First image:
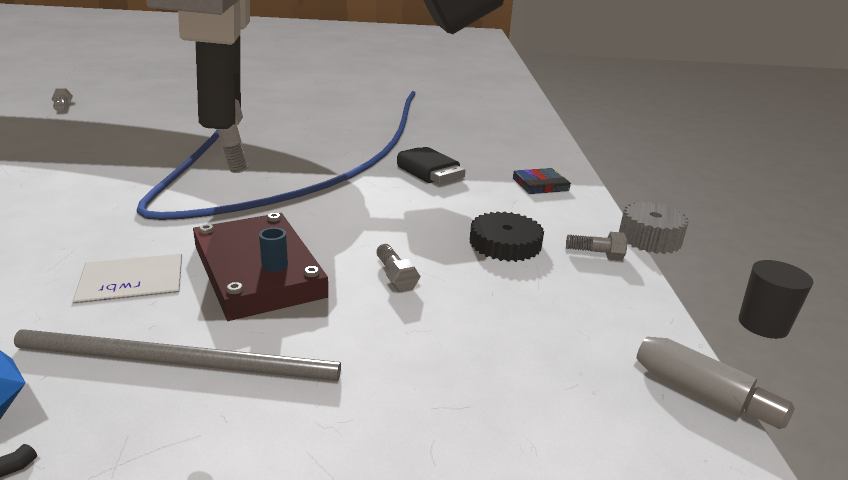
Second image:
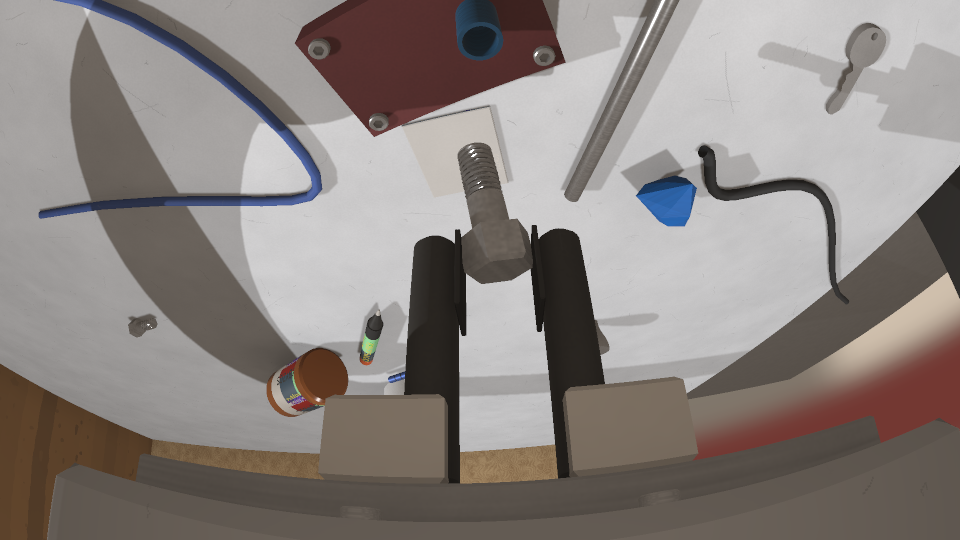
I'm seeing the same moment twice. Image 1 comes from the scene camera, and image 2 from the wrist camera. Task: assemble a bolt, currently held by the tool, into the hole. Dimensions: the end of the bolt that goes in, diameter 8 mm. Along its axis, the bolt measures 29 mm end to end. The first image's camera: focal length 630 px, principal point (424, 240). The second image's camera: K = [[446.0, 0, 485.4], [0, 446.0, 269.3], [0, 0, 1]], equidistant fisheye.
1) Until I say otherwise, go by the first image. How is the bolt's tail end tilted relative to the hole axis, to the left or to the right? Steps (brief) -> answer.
Tip at (239, 168)
10 mm back along its center line: (233, 147)
If it were straight, that would be at (237, 145)
The difference has a component of 4.3 px to the left
At about 2.56 px/mm, that's 4.3 / 2.56 = 1.7 mm
Its tail end leans asin(1.7 / 10) = 10° that way, so its tip points to the right
Answer: left
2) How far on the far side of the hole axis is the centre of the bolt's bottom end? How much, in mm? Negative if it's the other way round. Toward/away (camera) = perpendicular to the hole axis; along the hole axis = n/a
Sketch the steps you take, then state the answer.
The first image: tip at (239, 168), hole at (272, 233)
The second image: tip at (474, 152), hole at (480, 41)
Let g be the gap along the axis, d the offset away from the first image's camera, and s the offset to the right in the first image
s ≈ -11.3 mm
In the first image it looks 27.7 mm out along the axis: 0.88 g + 0.47 d + 0.01 s = 27.7
In the second image it looks -5.0 mm across the axis (right is positive): -1.0 d - 0.05 s = -5.0
Solving: g = 28.6 mm, d = 5.6 mm
Answer: 5.6
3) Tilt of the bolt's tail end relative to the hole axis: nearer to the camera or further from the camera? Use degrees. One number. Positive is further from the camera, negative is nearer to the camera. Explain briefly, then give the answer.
Tip at (239, 168)
10 mm back along its center line: (233, 147)
If it were straight, that would be at (237, 145)
The difference has a component of 0.7 px nearer to the camera
At about 0.86 px/mm, that's 0.7 / 0.86 = 0.8 mm
Its tail end leans asin(0.8 / 10) = 5° that way, so its tip points further from the camera
Answer: -5
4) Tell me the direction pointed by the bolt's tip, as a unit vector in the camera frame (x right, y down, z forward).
[0.09, 0.81, 0.58]
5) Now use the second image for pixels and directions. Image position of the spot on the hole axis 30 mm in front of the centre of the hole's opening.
(491, 113)
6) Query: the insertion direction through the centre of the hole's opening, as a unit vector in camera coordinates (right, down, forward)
[-0.08, -0.85, 0.52]
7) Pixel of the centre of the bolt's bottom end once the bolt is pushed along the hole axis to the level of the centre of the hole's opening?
(467, 80)
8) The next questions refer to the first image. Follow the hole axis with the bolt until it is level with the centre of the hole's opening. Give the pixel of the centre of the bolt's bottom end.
(245, 229)
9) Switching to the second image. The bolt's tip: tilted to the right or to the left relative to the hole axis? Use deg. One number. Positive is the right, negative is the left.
-6
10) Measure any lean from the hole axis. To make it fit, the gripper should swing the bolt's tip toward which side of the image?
Right
